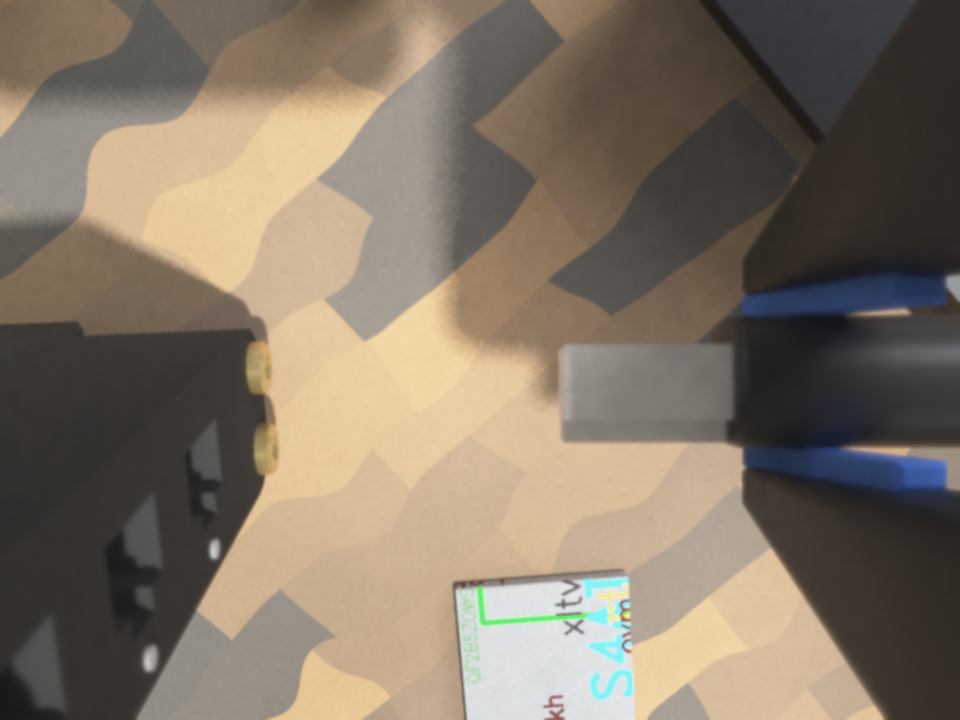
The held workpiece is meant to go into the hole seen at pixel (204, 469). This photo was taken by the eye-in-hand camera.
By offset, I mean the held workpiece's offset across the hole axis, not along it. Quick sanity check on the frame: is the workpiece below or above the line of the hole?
Above
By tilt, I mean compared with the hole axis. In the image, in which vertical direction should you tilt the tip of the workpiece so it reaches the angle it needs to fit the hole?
Down
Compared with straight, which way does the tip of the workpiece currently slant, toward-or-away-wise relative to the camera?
Away from the camera
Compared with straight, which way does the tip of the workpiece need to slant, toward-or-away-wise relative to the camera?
Toward the camera
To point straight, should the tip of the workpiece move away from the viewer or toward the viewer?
toward
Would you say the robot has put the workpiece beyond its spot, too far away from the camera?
No
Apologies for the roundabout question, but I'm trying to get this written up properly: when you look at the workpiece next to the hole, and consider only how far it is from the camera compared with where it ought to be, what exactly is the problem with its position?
It's too close to the camera
